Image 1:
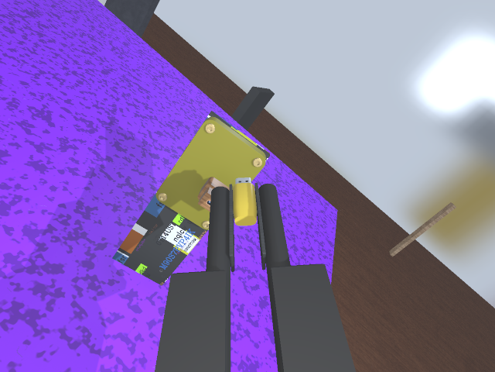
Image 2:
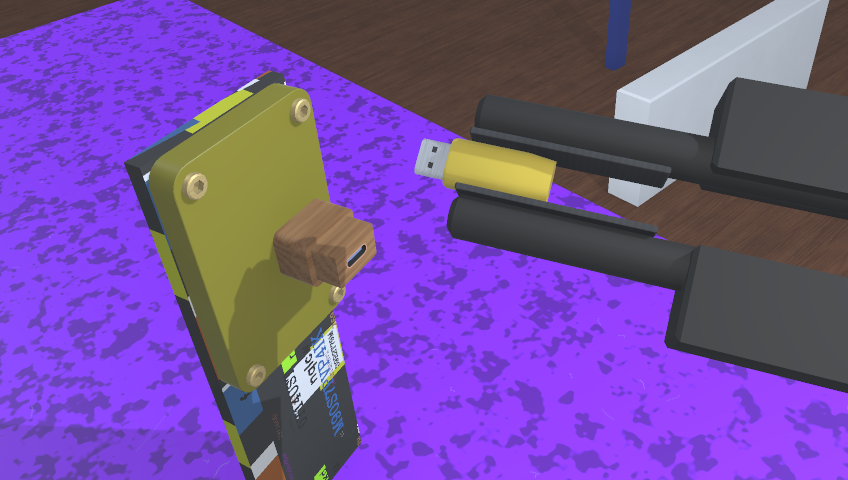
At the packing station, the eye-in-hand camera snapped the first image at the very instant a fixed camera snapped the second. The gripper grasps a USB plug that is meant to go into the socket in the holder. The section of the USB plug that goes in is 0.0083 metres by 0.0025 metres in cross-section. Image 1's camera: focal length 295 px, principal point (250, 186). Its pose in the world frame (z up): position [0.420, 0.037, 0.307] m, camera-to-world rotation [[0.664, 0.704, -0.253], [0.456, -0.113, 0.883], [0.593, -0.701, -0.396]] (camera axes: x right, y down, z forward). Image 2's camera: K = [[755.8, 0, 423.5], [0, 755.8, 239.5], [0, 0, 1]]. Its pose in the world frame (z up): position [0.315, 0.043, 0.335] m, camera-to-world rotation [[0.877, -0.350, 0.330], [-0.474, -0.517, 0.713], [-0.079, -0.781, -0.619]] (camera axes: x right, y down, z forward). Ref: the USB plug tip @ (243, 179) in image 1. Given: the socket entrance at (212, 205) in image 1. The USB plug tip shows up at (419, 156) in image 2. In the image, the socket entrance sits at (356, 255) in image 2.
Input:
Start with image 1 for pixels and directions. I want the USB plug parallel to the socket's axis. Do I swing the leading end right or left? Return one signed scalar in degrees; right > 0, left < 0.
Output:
+10

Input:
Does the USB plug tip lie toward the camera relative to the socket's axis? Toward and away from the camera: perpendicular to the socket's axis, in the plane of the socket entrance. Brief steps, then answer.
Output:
Image 1: leading end at (243, 179), socket at (212, 205)
Image 2: leading end at (419, 156), socket at (356, 255)
Let g be the gap along the axis, d the offset away from image 1's camera, and s the offset to the right in image 1
s ≈ 12.9 mm
In image 1 it looks -17.9 mm out along the axis: 0.53 g + 0.84 d - 0.05 s = -17.9
In image 2 it looks 5.6 mm out along the axis: 0.85 g + 0.48 d + 0.2 s = 5.6
Solving: g = 23.5 mm, d = -35.4 mm
Answer: yes

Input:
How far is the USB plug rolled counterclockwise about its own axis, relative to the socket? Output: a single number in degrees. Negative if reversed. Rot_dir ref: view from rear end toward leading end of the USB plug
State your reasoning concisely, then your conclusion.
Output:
Across its leading end, its midline runs from (235, 179) to (250, 178)
Matched to the socket, that would run from (236, 175) to (249, 182)
So it's rolled about 38° counterclockwise
Answer: +38

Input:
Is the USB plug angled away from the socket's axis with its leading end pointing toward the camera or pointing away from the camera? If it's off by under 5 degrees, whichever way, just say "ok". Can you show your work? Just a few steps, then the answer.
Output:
Leading end at (243, 179)
20 mm back along its center line: (244, 205)
If it were straight, that would be at (239, 197)
The difference has a component of 7.3 px away from the camera
At about 1.84 px/mm, that's 7.3 / 1.84 = 4.0 mm
Its rear end leans asin(4.0 / 20) = 12° that way, so its leading end points toward the camera
Answer: toward

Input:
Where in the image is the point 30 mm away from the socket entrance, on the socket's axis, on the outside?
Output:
(203, 232)

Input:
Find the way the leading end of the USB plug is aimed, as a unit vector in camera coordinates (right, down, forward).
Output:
[-0.06, -0.65, 0.76]

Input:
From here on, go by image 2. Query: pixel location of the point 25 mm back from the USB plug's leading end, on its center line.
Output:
(529, 179)

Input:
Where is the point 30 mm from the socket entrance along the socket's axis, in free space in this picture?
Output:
(454, 289)

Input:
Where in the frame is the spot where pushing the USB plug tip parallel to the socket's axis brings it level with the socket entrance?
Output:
(335, 133)

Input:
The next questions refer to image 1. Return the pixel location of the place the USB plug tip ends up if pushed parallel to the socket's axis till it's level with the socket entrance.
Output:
(246, 162)

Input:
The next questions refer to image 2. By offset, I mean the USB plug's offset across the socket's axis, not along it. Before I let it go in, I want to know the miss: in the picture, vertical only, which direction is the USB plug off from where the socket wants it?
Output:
Up

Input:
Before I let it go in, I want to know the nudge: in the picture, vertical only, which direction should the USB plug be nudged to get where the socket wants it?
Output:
Down
